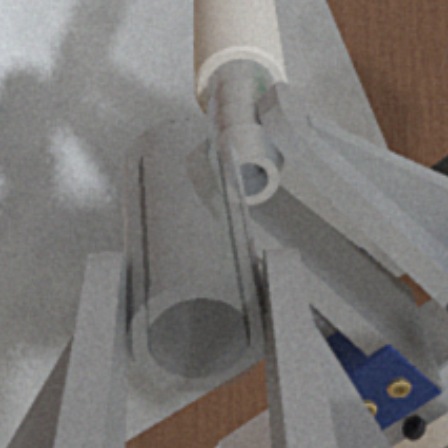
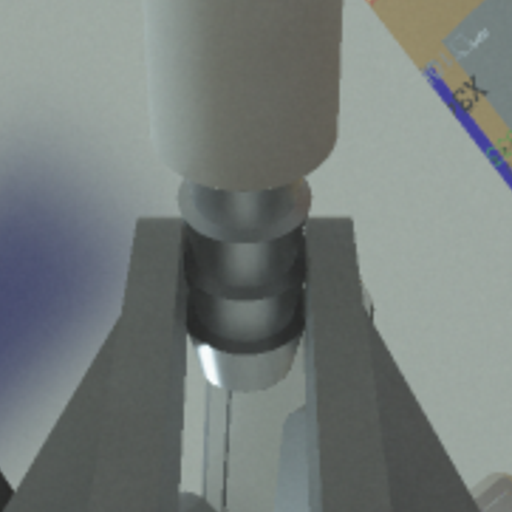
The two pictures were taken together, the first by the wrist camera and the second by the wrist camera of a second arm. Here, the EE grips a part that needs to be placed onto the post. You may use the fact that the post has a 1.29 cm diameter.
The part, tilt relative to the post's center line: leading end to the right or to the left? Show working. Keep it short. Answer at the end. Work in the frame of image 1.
Leading end at (180, 169)
30 mm back along its center line: (193, 291)
If it were straight, that would be at (179, 292)
The difference has a component of 14.1 px to the right
At about 7.42 px/mm, that's 14.1 / 7.42 = 1.9 mm
Its tail end leans asin(1.9 / 30) = 4° that way, so its leading end points to the left
Answer: left
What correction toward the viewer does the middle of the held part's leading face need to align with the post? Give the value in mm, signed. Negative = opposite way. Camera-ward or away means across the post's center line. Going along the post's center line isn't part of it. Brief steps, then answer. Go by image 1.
Image 1: leading end at (180, 169), post at (248, 179)
Image 2: leading end at (291, 304), post at (245, 355)
Let g be the gap along the axis, d the offset away from image 1's camera, and s the offset to the right in image 1
s ≈ -10.8 mm
In image 1 it looks -2.5 mm out along the axis: 0.56 g + 0.83 d + 0.04 s = -2.5
In image 2 it looks 5.1 mm across the axis (right is positive): 0.64 d - 0.77 s = 5.1
Solving: g = 3.8 mm, d = -5.0 mm
Answer: -5.0
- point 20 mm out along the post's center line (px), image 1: (255, 255)
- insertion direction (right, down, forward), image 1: [-0.01, -0.51, 0.86]
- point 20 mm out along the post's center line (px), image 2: (246, 477)
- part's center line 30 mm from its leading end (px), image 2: (277, 483)
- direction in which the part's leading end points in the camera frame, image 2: [0.05, -0.83, -0.55]
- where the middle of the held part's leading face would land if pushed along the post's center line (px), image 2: (292, 280)
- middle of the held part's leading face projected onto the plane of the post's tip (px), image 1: (180, 156)
